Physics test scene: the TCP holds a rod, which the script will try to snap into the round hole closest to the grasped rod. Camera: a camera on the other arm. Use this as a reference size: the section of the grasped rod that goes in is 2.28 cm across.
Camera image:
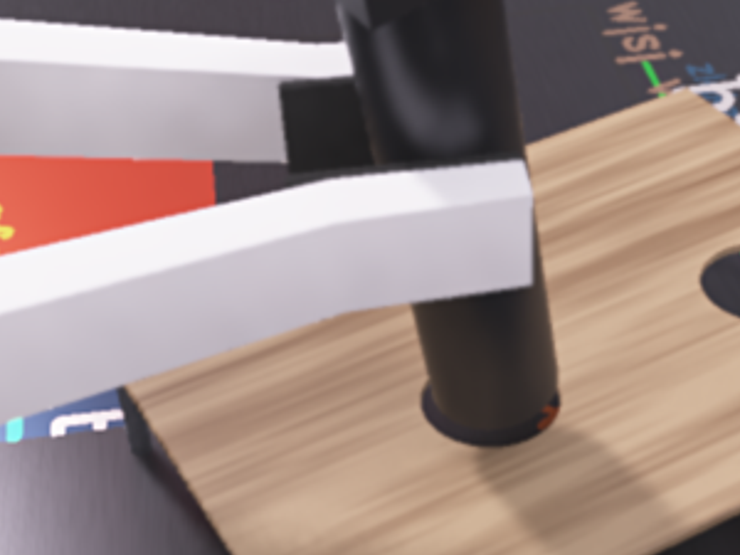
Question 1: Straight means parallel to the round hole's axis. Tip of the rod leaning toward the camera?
No
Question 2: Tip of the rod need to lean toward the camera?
Yes
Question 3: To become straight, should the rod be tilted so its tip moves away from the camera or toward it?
It should be tilted so its tip moves toward the camera.
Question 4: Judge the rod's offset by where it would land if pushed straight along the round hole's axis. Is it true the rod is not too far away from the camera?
Yes
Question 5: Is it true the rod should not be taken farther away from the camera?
No
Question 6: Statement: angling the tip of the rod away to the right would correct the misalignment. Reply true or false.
false
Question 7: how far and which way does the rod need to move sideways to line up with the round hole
0.8 mm left
